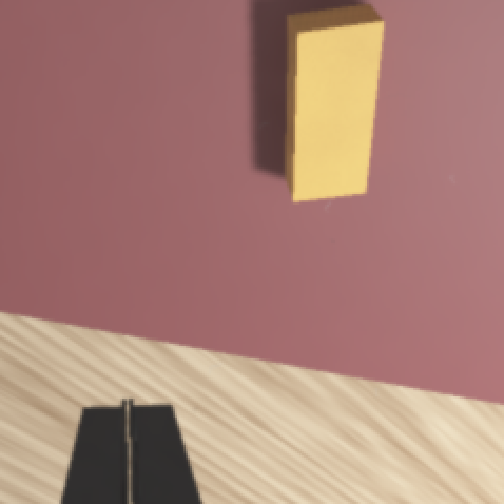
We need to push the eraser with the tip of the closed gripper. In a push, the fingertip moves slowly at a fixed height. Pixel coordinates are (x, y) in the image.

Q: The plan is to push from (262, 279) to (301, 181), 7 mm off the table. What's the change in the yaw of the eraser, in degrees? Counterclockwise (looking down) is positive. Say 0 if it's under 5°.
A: 0
